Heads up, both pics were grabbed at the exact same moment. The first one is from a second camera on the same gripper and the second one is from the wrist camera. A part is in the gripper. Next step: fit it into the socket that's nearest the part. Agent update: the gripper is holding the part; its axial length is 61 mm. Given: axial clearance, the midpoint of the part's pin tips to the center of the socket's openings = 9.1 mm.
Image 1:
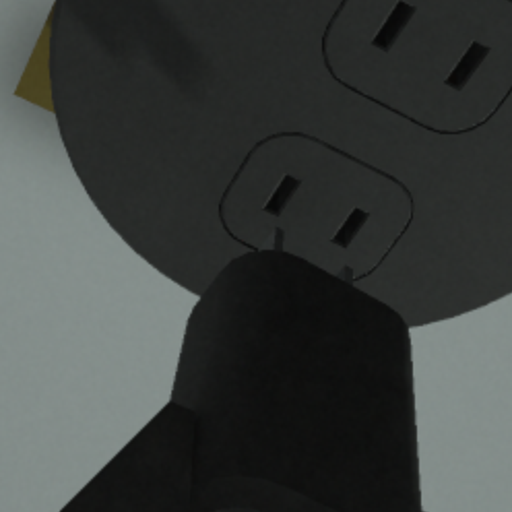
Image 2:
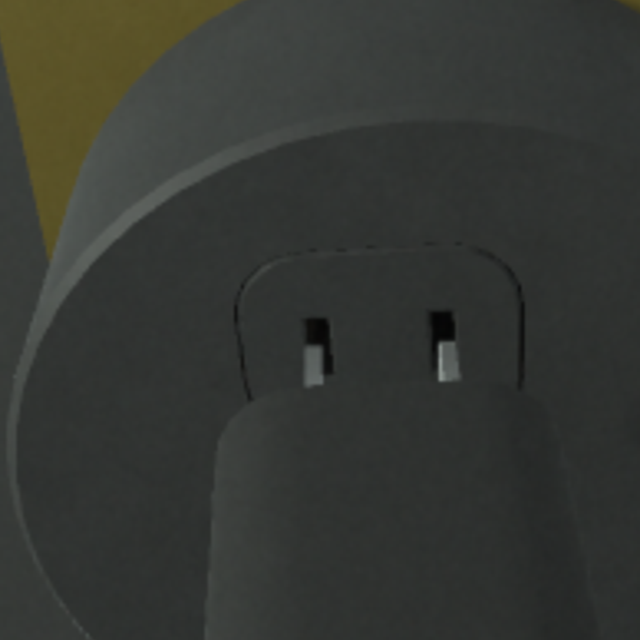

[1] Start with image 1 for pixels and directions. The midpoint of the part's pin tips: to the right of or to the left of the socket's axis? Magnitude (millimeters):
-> Left, 2 mm
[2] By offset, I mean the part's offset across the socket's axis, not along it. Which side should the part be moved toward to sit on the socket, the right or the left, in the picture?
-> right
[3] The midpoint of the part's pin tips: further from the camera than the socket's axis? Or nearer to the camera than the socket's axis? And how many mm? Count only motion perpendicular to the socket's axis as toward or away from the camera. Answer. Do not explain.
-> Further, 3 mm
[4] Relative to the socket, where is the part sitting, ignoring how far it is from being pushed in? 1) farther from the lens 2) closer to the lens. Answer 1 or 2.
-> 1
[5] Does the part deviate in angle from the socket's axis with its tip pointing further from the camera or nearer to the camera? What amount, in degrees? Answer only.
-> Further, 1°
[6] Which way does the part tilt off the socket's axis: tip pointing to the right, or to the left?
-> Right
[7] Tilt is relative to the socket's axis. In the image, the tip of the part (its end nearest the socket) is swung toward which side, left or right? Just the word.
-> right
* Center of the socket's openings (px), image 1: [316, 211]
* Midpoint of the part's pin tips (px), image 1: [304, 260]
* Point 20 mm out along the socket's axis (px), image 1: [316, 287]
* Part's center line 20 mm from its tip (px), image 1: [297, 343]
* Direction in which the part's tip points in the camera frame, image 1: [0.06, -0.57, 0.82]
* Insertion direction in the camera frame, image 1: [0.01, -0.58, 0.81]
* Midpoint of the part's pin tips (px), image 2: [380, 369]
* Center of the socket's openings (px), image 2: [381, 346]
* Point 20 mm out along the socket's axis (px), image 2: [381, 470]
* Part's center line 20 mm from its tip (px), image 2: [390, 503]
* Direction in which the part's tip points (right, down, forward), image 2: [-0.06, -0.58, 0.81]
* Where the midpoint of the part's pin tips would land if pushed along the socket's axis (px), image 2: [380, 316]
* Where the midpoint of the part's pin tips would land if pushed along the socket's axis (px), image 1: [304, 227]
